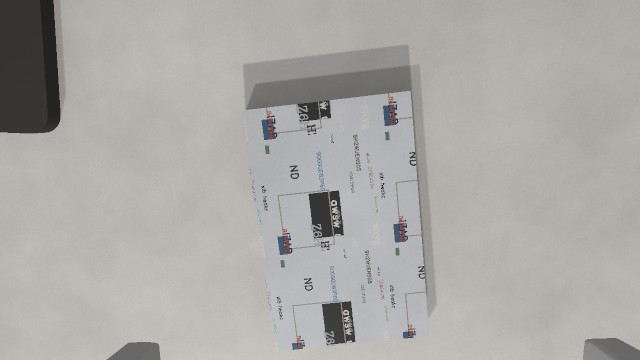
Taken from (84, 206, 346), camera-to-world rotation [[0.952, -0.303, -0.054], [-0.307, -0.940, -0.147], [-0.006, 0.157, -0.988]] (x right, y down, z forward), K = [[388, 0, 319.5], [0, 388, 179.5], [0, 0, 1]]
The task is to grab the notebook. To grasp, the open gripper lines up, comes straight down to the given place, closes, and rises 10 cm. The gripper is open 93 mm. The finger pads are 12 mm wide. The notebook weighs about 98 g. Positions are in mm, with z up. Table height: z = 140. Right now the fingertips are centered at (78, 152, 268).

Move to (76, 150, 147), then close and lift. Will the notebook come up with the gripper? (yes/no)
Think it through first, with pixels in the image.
Open fingertips: (251, 225) and (428, 223)
Their height above the table: 7 mm
Way in: clear.
The fingers overlap it by 4 mm from their tips.
Width at the pads: 84 mm
Once gripped, the pads press on it about 5° from head-on.
Weight: about 98 g
Center of mass: (338, 225), 1 mm horizontally from the middle of where it's gripped
The pads can hold that.
Answer: yes

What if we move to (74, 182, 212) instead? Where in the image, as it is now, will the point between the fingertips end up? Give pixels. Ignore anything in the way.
(316, 191)

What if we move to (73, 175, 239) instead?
(319, 233)
